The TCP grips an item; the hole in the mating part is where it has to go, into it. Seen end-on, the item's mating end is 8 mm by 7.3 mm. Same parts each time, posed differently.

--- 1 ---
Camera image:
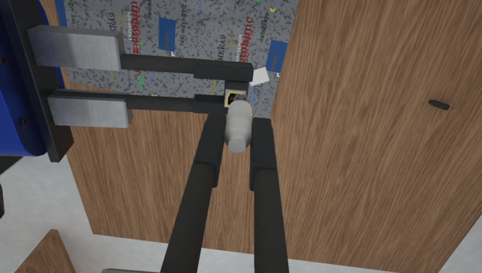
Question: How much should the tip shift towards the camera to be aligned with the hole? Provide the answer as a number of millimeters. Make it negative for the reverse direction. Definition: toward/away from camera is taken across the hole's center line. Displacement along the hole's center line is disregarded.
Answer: -5.3
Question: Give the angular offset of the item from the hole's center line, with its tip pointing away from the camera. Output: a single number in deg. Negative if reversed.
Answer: 0.0
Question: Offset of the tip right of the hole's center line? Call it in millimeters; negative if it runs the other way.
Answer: 3.4
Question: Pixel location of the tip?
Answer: x=241, y=100
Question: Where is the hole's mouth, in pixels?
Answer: x=235, y=99
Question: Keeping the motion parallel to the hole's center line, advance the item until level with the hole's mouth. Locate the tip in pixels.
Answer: x=241, y=91
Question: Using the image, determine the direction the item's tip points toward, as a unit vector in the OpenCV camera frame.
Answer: [0.04, -0.53, 0.84]
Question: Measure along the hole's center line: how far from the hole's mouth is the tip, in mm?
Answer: 11.6 mm

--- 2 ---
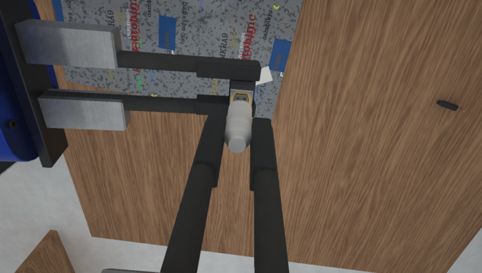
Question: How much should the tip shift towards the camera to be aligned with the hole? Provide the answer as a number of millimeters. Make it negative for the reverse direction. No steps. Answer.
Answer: 0.0
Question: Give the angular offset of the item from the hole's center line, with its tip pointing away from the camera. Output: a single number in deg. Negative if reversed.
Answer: 0.0
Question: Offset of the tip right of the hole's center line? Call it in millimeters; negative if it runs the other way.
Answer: 0.0
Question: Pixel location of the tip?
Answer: x=241, y=100
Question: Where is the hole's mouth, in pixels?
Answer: x=241, y=100
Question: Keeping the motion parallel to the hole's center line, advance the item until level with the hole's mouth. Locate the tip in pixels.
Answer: x=241, y=100
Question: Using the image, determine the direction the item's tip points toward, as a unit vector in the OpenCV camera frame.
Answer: [0.04, -0.53, 0.84]
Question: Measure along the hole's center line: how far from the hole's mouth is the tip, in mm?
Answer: 0.1 mm

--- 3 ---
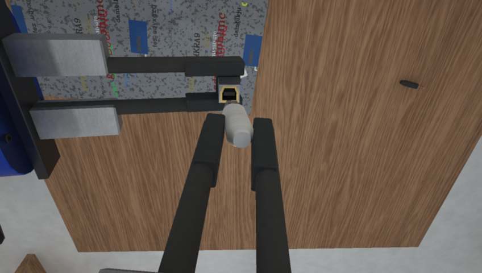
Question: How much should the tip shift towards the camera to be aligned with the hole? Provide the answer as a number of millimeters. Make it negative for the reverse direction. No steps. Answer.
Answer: 1.9
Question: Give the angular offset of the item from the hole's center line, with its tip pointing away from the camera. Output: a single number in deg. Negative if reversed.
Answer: 8.3
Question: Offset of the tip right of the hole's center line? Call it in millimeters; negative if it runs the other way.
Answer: 0.2
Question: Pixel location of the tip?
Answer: x=231, y=106
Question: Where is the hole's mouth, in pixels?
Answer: x=229, y=94
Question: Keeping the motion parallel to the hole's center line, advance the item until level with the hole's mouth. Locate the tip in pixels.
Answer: x=230, y=97
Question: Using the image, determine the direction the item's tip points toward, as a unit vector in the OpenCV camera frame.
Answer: [-0.13, -0.41, 0.91]
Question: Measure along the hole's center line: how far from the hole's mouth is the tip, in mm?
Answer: 12.5 mm

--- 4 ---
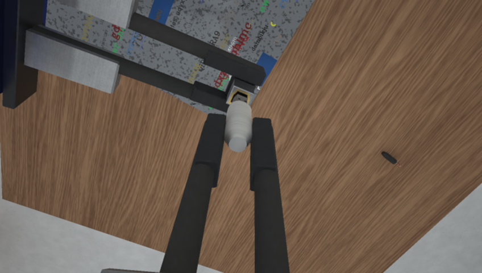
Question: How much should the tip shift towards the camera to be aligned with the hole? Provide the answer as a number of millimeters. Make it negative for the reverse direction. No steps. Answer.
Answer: -0.1
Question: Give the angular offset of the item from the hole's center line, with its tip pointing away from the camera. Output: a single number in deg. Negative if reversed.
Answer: -0.1
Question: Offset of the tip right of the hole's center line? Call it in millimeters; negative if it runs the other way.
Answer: 0.1
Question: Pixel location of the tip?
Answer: x=239, y=101
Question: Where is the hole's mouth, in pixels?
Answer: x=239, y=98
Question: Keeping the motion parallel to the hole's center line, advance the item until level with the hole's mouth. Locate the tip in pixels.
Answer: x=240, y=98
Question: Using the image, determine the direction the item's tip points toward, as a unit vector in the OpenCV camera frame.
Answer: [0.02, -0.51, 0.86]
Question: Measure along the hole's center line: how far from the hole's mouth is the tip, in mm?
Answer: 4.1 mm

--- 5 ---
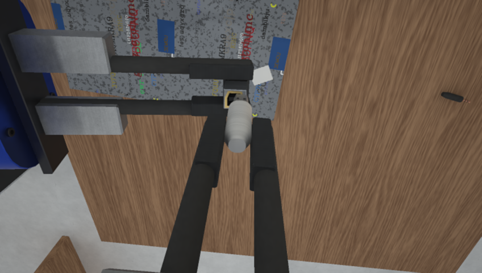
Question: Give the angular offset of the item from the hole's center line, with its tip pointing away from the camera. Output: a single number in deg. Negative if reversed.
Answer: 0.0
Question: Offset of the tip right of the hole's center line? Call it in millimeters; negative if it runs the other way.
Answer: 3.5
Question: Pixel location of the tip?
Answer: x=241, y=100
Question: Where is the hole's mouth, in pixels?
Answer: x=234, y=99
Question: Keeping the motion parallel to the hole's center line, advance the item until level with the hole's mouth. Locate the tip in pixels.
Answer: x=241, y=100
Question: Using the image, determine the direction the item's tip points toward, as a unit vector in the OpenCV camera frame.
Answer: [0.04, -0.53, 0.84]
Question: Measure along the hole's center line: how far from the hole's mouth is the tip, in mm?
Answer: 0.2 mm
